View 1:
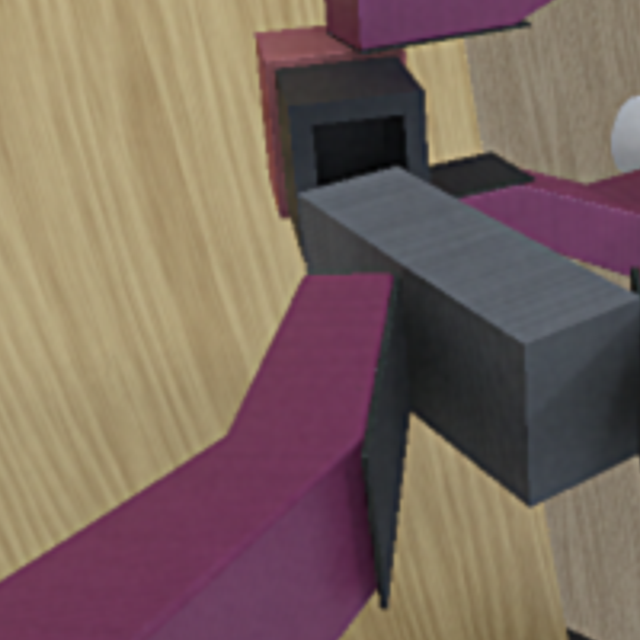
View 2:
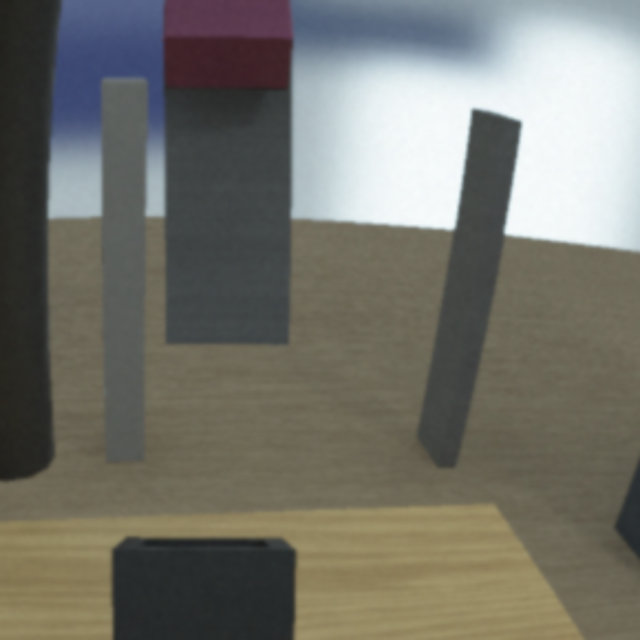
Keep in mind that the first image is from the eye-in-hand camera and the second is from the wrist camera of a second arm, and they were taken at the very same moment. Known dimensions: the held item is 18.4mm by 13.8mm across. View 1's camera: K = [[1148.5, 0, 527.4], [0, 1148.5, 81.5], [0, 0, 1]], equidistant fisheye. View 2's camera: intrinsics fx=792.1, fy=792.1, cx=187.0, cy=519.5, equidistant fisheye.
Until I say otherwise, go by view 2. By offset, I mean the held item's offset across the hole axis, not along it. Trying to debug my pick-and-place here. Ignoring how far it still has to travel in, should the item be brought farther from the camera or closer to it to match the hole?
Closer

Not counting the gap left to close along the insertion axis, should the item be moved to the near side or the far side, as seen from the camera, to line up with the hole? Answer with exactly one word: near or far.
near

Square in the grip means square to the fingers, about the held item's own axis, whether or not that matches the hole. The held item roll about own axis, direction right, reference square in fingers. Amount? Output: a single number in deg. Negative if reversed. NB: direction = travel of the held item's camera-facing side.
0

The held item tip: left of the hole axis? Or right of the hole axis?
right

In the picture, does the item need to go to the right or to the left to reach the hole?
It needs to go to the left.

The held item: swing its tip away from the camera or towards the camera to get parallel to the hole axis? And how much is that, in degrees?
towards, 19°

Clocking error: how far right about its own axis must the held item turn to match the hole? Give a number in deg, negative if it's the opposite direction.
0

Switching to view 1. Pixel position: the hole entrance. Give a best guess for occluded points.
[363, 178]

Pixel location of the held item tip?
[354, 248]

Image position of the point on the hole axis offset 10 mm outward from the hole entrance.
[375, 202]

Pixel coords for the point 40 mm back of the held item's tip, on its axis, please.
[555, 384]

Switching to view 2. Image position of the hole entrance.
[204, 542]

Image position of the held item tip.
[226, 336]

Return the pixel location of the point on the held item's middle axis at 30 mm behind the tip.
[227, 146]

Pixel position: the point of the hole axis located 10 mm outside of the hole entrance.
[204, 475]

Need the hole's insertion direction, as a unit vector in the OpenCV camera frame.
[0.00, 1.00, 0.06]

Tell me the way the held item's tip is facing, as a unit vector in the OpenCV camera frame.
[0.00, 0.92, 0.39]

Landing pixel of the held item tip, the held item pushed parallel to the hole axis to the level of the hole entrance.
[225, 539]

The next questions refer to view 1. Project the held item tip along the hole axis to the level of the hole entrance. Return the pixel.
[319, 162]

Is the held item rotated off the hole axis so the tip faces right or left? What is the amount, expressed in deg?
left, 18°

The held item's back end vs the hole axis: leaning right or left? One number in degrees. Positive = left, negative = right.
-18
